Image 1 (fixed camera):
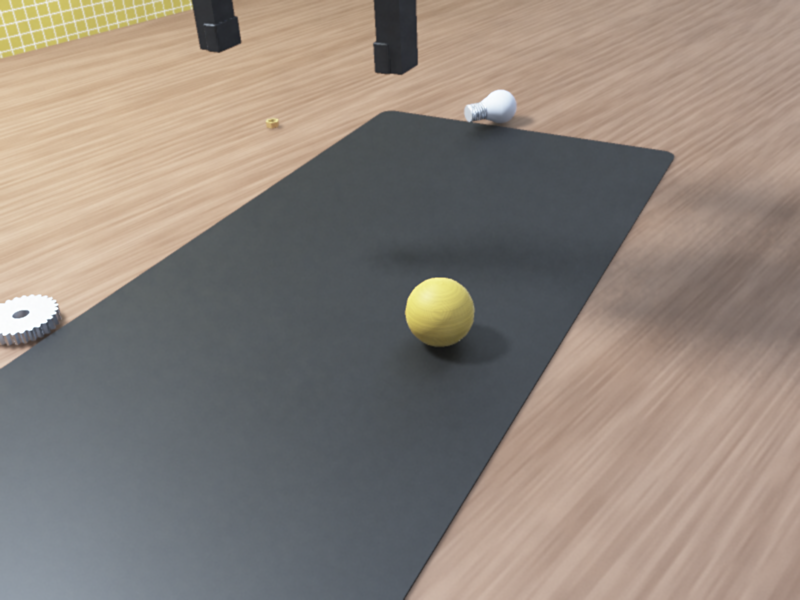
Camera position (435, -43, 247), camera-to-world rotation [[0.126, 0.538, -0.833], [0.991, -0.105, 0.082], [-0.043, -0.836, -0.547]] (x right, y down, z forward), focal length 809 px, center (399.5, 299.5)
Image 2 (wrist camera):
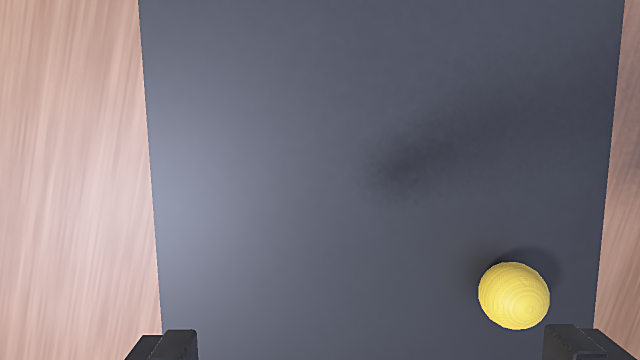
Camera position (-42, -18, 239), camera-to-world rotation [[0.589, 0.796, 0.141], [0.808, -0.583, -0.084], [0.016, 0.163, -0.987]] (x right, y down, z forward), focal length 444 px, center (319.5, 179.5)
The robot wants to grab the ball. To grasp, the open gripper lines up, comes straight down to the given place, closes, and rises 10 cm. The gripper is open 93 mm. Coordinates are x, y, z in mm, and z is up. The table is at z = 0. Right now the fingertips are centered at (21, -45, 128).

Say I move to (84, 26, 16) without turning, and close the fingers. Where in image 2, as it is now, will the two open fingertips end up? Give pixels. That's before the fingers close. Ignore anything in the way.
(434, 255) and (610, 253)

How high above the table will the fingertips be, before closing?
16 mm

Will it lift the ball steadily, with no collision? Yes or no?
No
